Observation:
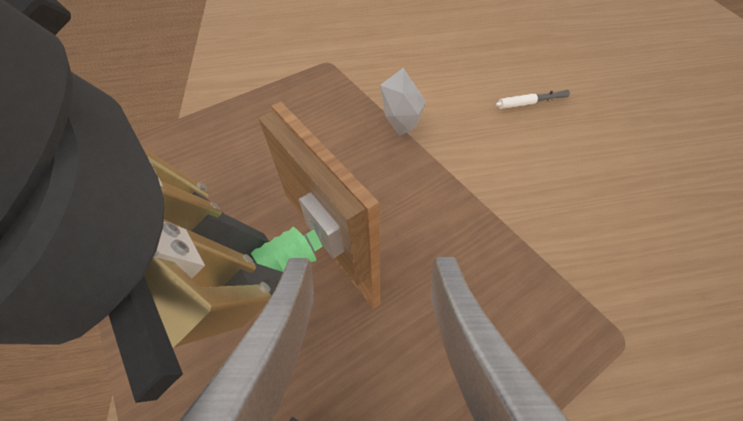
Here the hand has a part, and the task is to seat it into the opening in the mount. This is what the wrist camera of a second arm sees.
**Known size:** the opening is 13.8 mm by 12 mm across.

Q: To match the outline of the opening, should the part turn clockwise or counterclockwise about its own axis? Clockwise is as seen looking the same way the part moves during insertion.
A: clockwise
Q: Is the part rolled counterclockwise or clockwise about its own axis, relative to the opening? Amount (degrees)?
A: counterclockwise, 32 deg
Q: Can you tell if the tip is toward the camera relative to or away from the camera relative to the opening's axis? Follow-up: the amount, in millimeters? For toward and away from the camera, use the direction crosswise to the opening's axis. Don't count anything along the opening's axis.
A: Unclear from this view: probably between 13 mm toward and 0 mm. A closer look or another angle would help.
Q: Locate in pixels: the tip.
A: (316, 236)
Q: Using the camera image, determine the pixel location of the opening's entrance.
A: (316, 229)
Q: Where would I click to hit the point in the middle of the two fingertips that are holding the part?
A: (272, 266)
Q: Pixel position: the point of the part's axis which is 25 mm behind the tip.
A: (274, 261)
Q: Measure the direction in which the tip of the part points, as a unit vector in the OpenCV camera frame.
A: [0.80, -0.50, 0.33]
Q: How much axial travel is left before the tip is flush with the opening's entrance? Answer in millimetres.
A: 3 mm
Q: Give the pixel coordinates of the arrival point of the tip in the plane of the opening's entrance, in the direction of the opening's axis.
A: (320, 233)
